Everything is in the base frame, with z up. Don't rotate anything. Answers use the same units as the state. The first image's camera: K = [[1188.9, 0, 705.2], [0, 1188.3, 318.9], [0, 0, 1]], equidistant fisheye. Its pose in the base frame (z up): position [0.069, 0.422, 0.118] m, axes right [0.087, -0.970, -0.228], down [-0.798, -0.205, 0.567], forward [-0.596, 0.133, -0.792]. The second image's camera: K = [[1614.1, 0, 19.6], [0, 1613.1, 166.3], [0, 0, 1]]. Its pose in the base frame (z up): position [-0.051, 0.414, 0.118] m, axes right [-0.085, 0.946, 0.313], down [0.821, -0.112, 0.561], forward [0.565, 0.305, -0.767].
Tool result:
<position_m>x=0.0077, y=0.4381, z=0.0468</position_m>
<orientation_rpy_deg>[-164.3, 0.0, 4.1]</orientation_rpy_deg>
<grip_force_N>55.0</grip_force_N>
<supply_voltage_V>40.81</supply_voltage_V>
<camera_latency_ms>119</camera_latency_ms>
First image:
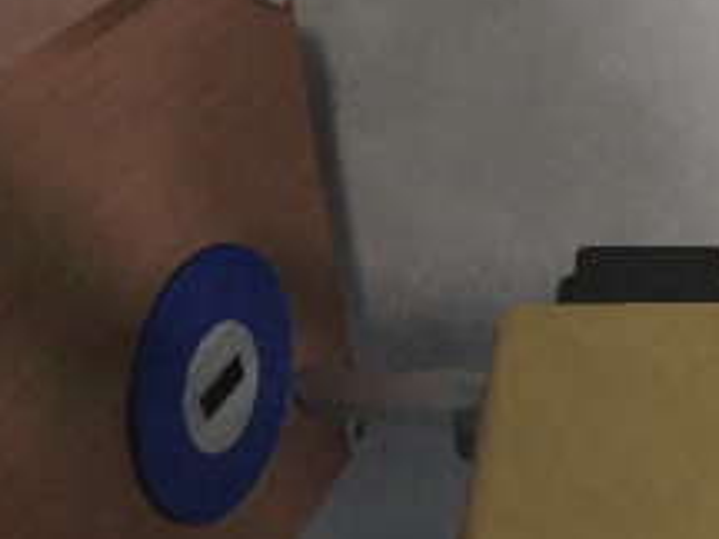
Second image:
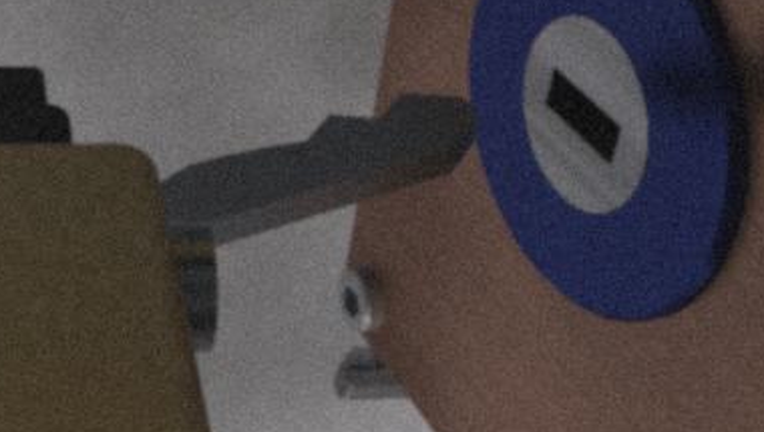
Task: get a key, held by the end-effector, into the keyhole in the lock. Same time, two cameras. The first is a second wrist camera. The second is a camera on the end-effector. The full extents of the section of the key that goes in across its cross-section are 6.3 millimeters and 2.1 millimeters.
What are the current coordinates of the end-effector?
x=0.0077, y=0.4381, z=0.0468

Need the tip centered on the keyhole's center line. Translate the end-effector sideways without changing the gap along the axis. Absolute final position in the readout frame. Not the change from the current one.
x=0.0075, y=0.4381, z=0.0488

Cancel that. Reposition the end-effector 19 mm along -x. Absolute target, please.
x=-0.0113, y=0.4381, z=0.0468
